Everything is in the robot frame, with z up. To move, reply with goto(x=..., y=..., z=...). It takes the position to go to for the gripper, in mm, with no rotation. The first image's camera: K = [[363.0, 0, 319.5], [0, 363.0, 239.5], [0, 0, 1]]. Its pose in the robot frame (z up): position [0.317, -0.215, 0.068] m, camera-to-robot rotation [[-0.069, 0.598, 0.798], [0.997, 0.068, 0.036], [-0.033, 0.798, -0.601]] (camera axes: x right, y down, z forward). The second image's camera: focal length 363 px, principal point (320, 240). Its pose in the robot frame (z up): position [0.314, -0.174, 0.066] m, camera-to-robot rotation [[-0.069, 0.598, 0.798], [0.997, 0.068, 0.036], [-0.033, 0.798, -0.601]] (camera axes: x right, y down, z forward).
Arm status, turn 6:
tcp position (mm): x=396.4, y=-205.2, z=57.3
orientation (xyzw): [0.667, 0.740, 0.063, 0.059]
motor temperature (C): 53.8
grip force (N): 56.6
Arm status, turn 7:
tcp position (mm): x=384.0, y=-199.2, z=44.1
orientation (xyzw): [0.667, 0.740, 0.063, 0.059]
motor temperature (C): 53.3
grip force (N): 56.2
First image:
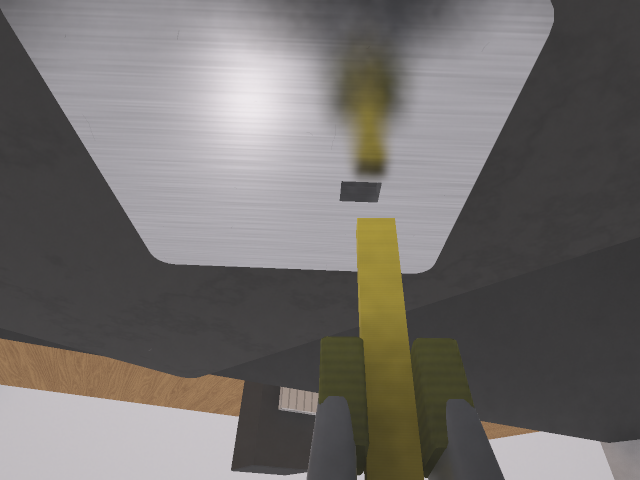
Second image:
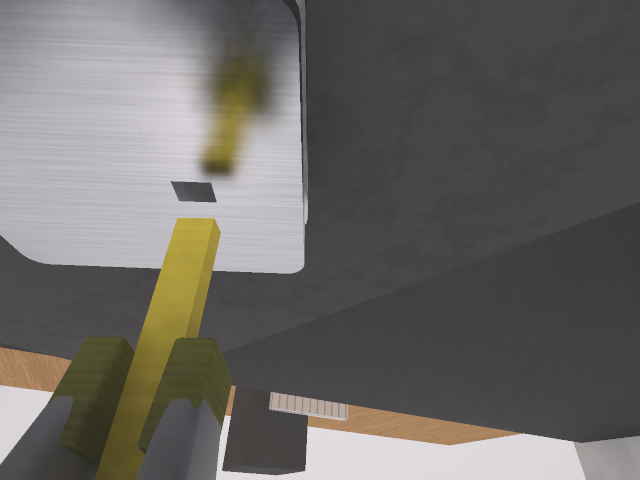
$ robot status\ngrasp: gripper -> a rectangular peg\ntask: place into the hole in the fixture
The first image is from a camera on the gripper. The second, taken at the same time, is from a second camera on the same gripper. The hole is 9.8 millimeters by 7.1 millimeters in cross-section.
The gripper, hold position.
goto(x=384.0, y=-199.2, z=44.1)
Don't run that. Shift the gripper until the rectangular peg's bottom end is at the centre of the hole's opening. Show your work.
Now at x=384.0, y=-199.2, z=44.1
Move by x=-0.9, y=-3.4, z=-9.7
x: 384.0 - 0.9 = 383.1
y: -199.2 - 3.4 = -202.6
z: 44.1 - 9.7 = 34.4
So: goto(x=383.1, y=-202.6, z=34.4)
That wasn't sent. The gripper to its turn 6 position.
goto(x=396.4, y=-205.2, z=57.3)
